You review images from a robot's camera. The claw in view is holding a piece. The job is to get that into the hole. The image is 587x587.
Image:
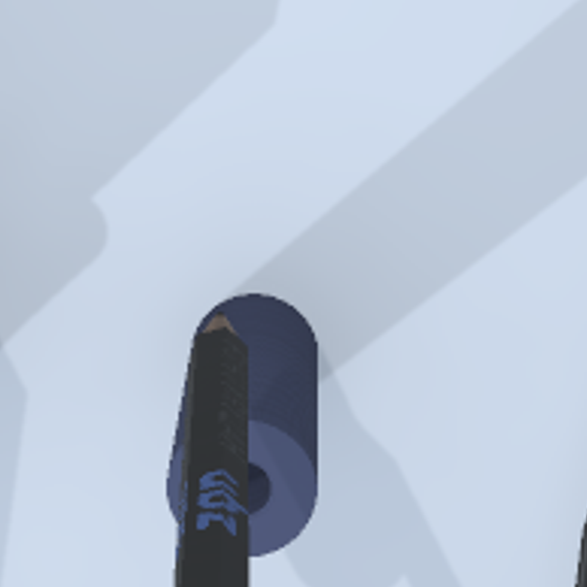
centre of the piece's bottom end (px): (220, 314)
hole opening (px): (241, 490)
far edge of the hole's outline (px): (238, 516)
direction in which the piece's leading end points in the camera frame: [-0.02, -0.55, 0.84]
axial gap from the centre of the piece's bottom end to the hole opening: 3 mm
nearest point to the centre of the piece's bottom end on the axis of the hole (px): (240, 498)
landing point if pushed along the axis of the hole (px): (221, 306)
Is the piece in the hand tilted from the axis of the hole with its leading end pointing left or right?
left
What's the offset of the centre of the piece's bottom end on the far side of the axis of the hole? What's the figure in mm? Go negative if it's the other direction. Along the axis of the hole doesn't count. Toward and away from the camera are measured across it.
-25
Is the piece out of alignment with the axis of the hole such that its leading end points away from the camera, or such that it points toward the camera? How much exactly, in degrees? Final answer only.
toward, 2°
